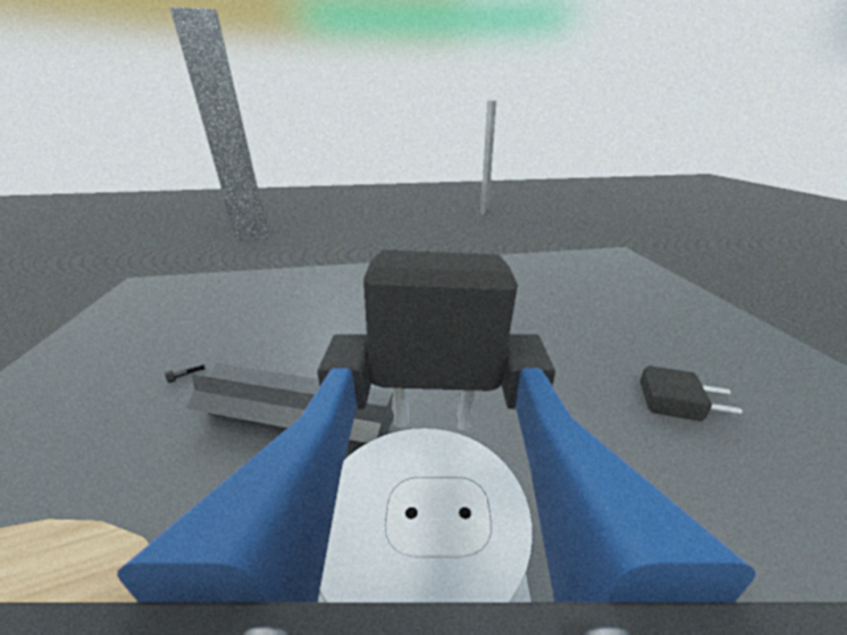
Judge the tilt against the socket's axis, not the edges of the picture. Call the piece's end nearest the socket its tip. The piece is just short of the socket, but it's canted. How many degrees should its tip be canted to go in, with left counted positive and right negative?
-2°
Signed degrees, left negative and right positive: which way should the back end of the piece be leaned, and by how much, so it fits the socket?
-2°
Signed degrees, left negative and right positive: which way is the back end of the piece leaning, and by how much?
+2°
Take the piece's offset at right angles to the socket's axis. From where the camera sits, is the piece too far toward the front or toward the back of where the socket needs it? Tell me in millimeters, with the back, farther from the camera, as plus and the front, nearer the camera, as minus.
+3.6 mm
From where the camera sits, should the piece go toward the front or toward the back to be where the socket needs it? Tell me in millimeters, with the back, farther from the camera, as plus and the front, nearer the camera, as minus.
-3.6 mm
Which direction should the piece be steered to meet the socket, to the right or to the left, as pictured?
It should be steered to the right.
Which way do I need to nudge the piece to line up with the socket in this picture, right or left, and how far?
Right, 1.8 mm
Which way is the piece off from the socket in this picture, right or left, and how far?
Left, 1.8 mm
